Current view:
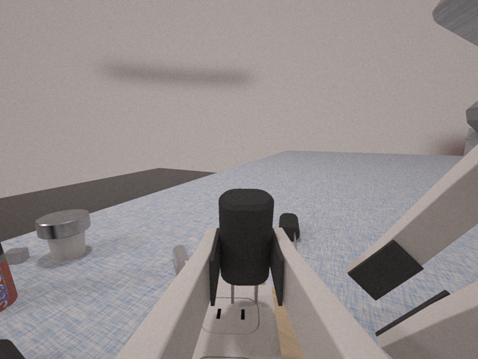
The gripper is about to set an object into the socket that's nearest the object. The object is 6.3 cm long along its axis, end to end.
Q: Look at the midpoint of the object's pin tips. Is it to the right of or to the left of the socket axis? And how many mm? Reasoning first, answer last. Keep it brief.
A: Tip at [244, 299], socket at [230, 314]
Gap along the axis ≈ 3.1 mm
Pushed straight in, it lands at [244, 304]
Its miss has a component of 13.3 px to the right
Scale that way ≈ 1.85 px/mm
Offset = 13.3 / 1.85 = 7.2 mm
So: right, 7.2 mm

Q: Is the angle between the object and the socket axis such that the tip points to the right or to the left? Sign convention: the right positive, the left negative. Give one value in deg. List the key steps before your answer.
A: Tip at [244, 299]
50 mm back along its center line: [245, 221]
If it were straight, that would be at [244, 213]
The difference has a component of 0.8 px to the right
At about 2.03 px/mm, that's 0.8 / 2.03 = 0.4 mm
Its top leans asin(0.4 / 50) = 0° that way
So: 0

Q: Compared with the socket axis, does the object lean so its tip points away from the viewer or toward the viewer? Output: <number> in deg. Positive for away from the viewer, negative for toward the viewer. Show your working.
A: Tip at [244, 299]
50 mm back along its center line: [245, 221]
If it were straight, that would be at [244, 213]
The difference has a component of 6.2 px toward the viewer
At about 0.77 px/mm, that's 6.2 / 0.77 = 8.1 mm
Its top leans asin(8.1 / 50) = 9° that way, so its tip points away from the viewer
So: +9

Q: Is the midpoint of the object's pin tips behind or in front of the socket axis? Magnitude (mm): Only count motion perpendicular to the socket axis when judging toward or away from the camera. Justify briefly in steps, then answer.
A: Tip at [244, 299], socket at [230, 314]
Gap along the axis ≈ 3.1 mm
Pushed straight in, it lands at [244, 304]
Its miss has a component of 9.7 px away from the viewer
Scale that way ≈ 1.45 px/mm
Offset = 9.7 / 1.45 = 6.7 mm
So: behind, 6.7 mm
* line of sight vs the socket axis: 47 degrees
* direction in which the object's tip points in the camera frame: [-0.01, 0.94, 0.35]
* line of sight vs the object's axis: 40 degrees
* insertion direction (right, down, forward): [0.00, 0.98, 0.20]
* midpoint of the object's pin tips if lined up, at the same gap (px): [230, 308]
